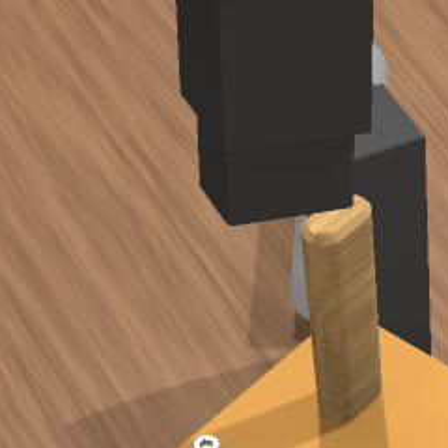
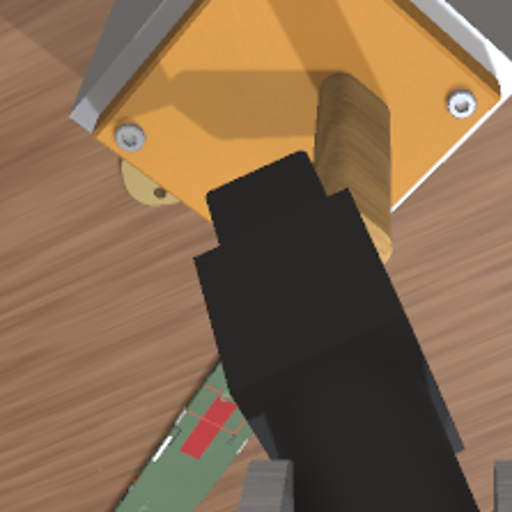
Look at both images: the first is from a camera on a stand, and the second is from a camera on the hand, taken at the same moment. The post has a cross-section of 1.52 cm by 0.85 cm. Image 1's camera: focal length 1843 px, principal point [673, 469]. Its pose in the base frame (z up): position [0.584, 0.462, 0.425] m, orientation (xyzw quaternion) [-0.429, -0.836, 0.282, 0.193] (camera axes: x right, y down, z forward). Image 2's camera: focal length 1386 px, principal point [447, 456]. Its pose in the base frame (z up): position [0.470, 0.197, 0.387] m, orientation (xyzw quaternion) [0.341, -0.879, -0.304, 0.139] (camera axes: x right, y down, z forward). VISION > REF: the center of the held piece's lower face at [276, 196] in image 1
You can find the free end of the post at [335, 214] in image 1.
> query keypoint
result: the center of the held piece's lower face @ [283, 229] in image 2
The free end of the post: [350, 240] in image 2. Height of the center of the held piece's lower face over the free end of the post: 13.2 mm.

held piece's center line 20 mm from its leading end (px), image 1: [274, 90]
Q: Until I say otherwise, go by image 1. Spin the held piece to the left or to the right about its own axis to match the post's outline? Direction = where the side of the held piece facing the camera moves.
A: right
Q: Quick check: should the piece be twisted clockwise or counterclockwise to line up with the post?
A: counterclockwise
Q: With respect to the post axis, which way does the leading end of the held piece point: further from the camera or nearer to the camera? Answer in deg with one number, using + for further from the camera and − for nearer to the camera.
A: -13.9
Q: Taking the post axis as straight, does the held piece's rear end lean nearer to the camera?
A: no
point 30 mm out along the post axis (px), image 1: [325, 83]
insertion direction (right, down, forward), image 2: [-0.04, -0.63, 0.78]
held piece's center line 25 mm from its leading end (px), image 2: [319, 328]
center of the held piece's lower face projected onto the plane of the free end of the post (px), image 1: [283, 251]
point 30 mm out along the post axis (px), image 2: [346, 345]
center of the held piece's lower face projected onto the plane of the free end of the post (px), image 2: [288, 186]
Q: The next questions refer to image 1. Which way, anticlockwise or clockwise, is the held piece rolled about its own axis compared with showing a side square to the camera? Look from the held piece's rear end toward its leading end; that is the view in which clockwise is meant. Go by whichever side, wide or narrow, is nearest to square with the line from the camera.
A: anticlockwise
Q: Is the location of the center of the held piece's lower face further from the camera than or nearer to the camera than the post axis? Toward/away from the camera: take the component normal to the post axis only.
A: nearer
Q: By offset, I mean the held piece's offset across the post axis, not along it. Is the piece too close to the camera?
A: Yes.
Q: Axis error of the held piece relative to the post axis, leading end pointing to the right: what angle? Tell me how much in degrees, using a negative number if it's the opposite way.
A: -4.4
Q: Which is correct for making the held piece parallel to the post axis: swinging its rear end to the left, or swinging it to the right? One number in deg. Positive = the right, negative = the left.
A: -4.4
